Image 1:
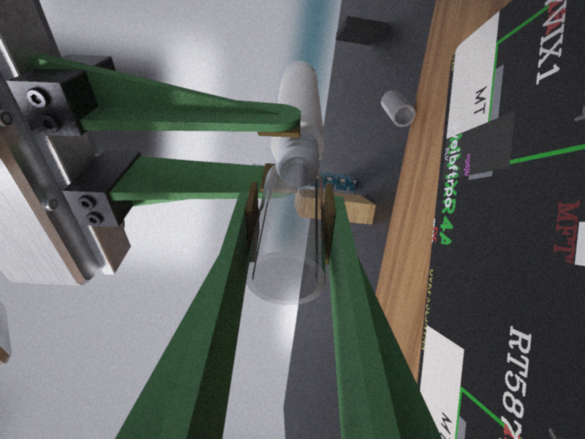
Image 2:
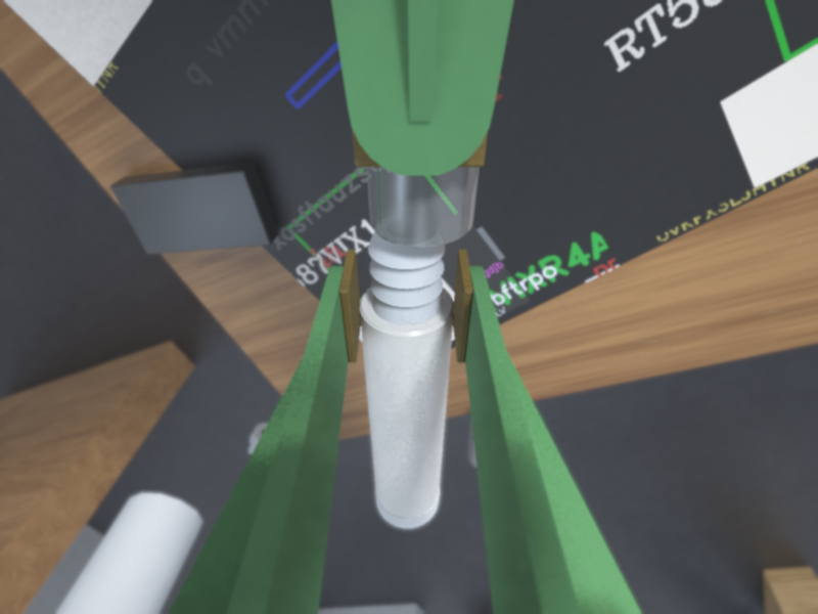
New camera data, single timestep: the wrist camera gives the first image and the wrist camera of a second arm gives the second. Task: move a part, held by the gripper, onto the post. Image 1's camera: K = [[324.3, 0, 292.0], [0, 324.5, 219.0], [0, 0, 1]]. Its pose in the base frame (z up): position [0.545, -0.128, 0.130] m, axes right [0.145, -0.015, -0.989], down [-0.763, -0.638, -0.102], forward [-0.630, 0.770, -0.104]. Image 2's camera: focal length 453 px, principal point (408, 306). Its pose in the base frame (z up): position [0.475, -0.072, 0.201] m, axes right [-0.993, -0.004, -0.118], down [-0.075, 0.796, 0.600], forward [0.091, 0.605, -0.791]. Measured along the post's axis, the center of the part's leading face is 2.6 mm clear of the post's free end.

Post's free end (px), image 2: (406, 228)
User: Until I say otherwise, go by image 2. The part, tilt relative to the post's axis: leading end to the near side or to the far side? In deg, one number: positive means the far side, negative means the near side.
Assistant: 2
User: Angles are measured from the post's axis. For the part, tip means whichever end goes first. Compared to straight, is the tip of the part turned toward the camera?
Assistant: No
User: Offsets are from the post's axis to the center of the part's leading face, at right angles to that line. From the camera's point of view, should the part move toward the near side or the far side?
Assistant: Toward the far side.
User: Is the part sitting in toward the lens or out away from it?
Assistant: in
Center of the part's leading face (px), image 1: (294, 183)
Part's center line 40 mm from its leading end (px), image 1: (286, 268)
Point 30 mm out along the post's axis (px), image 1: (296, 227)
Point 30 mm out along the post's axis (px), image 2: (405, 64)
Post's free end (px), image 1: (297, 172)
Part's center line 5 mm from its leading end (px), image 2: (421, 196)
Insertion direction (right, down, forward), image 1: [0.02, -0.63, 0.77]
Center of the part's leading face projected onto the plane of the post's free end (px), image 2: (421, 230)
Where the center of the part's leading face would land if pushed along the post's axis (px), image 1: (294, 179)
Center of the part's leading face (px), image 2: (421, 219)
